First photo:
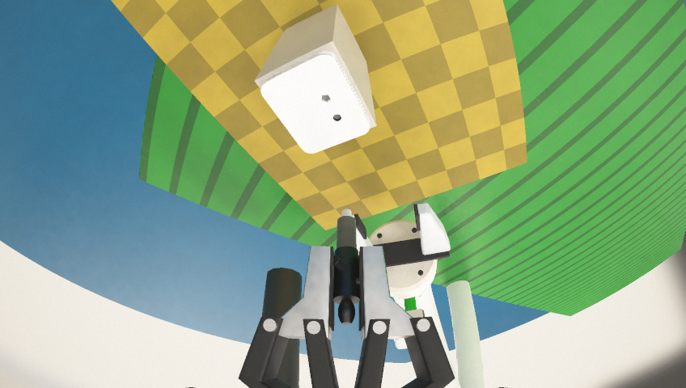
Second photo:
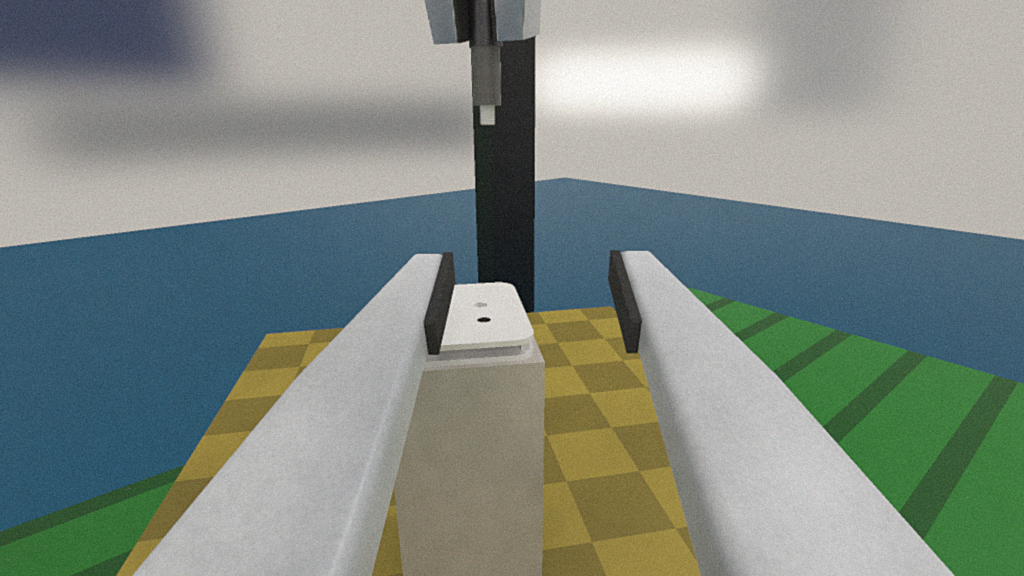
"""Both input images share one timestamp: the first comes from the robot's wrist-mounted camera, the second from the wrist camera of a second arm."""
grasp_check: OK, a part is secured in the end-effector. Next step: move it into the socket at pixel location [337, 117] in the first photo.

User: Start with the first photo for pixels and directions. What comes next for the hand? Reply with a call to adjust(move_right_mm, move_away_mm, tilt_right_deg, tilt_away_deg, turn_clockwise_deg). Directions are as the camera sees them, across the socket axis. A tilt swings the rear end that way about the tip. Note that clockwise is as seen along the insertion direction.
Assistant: adjust(-5.5, -6.0, 0, 1, 0)
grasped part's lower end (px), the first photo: (346, 211)
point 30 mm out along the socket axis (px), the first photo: (336, 148)
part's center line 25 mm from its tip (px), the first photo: (346, 258)
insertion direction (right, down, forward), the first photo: [-0.01, -0.75, 0.66]
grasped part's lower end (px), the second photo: (487, 124)
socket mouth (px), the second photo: (484, 319)
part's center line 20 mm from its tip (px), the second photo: (486, 54)
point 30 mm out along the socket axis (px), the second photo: (481, 240)
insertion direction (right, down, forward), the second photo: [0.01, 0.95, 0.32]
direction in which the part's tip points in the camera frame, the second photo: [0.01, 0.95, 0.31]
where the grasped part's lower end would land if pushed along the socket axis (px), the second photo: (492, 327)
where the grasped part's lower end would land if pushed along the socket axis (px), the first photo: (345, 125)
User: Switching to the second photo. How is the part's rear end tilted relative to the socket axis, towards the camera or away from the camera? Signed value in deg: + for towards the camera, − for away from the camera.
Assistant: -1
